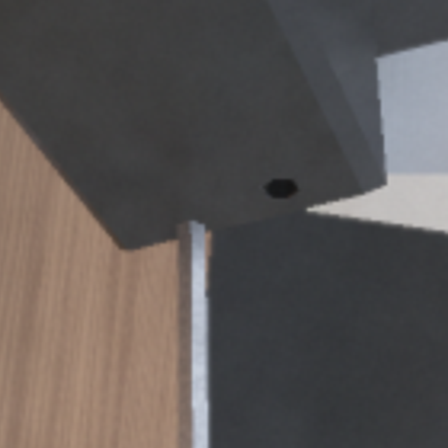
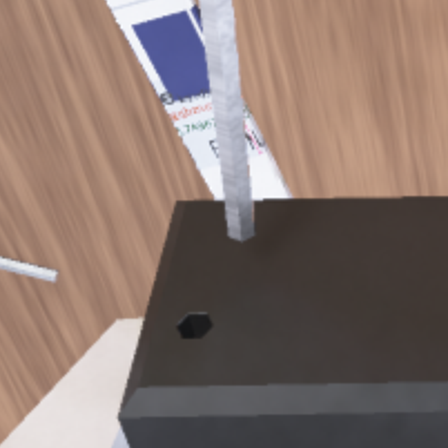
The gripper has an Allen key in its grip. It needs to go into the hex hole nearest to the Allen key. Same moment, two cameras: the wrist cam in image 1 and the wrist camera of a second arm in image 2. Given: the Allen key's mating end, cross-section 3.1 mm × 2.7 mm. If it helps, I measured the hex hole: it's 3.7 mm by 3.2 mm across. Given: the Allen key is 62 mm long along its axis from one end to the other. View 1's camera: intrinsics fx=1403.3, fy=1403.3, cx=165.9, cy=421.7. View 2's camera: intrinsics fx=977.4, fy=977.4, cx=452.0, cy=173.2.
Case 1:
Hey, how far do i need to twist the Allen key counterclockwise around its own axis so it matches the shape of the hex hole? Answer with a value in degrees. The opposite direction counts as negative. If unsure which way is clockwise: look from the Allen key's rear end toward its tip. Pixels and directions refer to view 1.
23
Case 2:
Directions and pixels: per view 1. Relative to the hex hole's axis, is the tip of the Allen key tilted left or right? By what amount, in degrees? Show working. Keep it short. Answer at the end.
Tip at (190, 228)
20 mm back along its center line: (192, 400)
If it were straight, that would be at (192, 409)
The difference has a component of 0.4 px right
At about 10.93 px/mm, that's 0.4 / 10.93 = 0.0 mm
Its rear end leans asin(0.0 / 20) = 0° that way
Answer: 0 deg
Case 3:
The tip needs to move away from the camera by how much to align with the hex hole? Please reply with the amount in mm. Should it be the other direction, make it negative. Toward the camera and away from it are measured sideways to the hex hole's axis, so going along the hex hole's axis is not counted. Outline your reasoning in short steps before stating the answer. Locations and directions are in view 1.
View 1: tip at (190, 228), hex hole at (280, 189)
View 2: tip at (242, 231), hex hole at (194, 325)
Let g be the gap along the axis, d the offset away from view 1's camera, and s the offset to the right in view 1
s ≈ -9.0 mm
In view 1 it looks 3.3 mm out along the axis: 0.81 g + 0.59 d + 0.02 s = 3.3
In view 2 it looks 7.2 mm across the axis (right is positive): -0.75 d - 0.66 s = 7.2
Solving: g = 5.5 mm, d = -1.7 mm
Answer: 1.7
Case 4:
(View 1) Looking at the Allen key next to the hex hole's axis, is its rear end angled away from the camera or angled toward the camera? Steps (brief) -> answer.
If it were straight, the Allen key would be seen about 55° from end-on
It's seen about 51° from end-on
Its rear end leans 55 - 51 = 4° toward the camera, so its tip points away from the camera
Answer: Toward
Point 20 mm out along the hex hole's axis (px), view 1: (288, 362)
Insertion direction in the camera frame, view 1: [0.00, -0.89, 0.45]
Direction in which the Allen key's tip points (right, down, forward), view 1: [0.00, -0.85, 0.52]
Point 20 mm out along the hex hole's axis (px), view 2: (154, 183)
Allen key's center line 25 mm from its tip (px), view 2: (220, 38)
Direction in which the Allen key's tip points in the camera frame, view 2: [-0.07, 0.72, 0.69]
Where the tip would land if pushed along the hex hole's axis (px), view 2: (249, 267)
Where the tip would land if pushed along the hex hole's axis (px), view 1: (190, 182)
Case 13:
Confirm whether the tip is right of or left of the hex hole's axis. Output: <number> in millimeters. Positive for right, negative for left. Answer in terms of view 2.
6.9
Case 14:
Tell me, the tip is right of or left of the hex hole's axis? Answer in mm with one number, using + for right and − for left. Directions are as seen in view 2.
6.9
